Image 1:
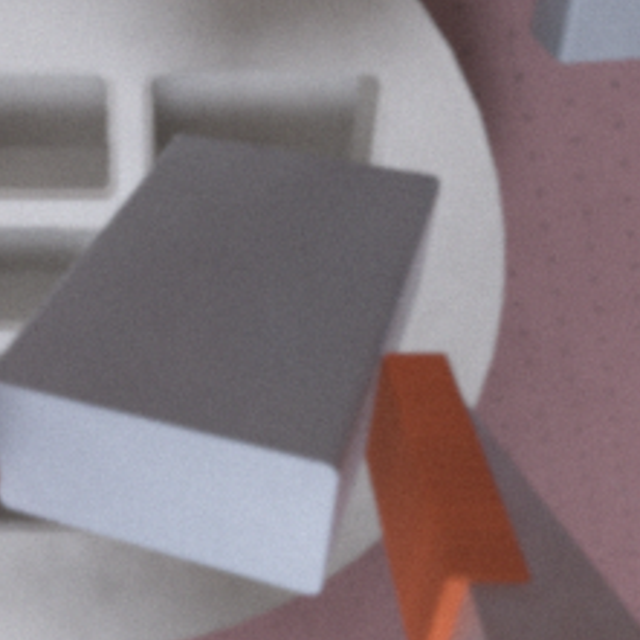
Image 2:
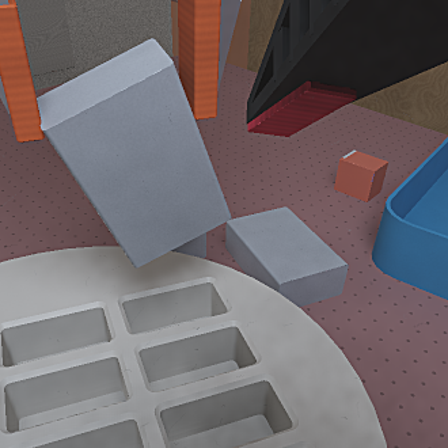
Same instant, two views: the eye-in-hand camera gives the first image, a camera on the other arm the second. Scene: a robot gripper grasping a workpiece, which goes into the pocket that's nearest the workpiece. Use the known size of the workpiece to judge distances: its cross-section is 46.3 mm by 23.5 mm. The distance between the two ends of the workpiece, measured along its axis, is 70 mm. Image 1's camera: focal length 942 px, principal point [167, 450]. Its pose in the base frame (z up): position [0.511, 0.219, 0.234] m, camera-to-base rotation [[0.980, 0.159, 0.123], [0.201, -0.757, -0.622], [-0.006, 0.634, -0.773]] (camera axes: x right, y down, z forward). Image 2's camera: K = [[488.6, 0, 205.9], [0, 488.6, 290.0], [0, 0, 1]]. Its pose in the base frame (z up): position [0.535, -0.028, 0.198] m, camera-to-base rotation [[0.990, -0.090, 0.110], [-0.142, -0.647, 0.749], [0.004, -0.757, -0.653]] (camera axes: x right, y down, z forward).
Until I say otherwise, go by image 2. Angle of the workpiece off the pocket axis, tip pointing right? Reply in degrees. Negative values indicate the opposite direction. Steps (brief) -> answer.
Tip at [175, 227]
50 mm back along its center line: [126, 132]
If it were straight, that would be at [170, 112]
The difference has a component of 44.1 px left
At about 2.78 px/mm, that's 44.1 / 2.78 = 15.9 mm
Its tail end leans asin(15.9 / 50) = 19° that way, so its tip points right
Final answer: +19
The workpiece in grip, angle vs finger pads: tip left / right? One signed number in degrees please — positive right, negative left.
+21
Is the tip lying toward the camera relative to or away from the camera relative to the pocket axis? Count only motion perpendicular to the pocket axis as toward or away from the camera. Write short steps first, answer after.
Image 2: tip at [175, 227], pocket at [174, 304]
Image 1: tip at [297, 216], pocket at [263, 137]
Let g be the gap along the axis, d the offset away from image 2's camera, and s the offset to the right in image 2
s ≈ 2.0 mm
In image 2 it looks 33.3 mm out along the axis: 0.74 g + 0.67 d = 33.3
In image 1 it looks 14.1 mm out along the axis: 0.37 g - 0.81 d + 0.46 s = 14.1
Solving: g = 42.3 mm, d = 3.0 mm
Final answer: Away
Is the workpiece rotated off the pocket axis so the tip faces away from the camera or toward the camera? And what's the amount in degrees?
11 degrees away
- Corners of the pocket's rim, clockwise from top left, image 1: [151, 77], [384, 78], [368, 193], [152, 192]
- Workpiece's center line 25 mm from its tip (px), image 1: [255, 294]
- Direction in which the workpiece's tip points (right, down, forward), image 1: [0.36, -0.66, 0.66]
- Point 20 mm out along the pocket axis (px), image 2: [172, 271]
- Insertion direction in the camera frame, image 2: [0.00, 0.76, 0.65]
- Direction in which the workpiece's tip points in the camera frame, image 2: [0.30, 0.58, 0.76]
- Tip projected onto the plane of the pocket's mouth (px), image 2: [178, 299]
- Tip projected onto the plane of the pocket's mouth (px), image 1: [277, 126]
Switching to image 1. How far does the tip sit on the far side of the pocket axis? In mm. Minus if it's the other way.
-1.5
